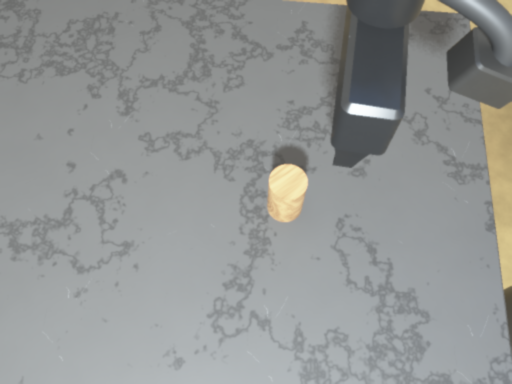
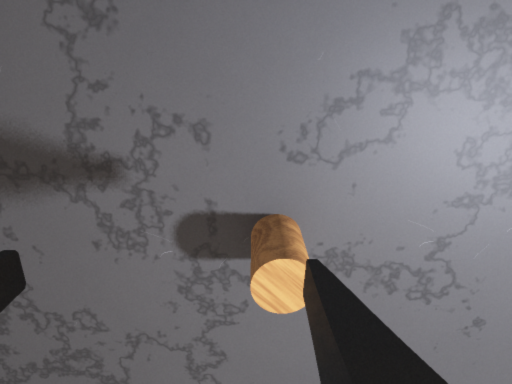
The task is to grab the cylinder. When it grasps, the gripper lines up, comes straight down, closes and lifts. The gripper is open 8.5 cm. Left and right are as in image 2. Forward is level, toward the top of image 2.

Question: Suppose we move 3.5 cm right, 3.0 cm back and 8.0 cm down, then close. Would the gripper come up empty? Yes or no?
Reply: No

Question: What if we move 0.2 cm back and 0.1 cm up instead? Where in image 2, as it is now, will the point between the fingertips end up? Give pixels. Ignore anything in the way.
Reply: (164, 279)

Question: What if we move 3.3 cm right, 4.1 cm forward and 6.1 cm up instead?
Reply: (332, 276)
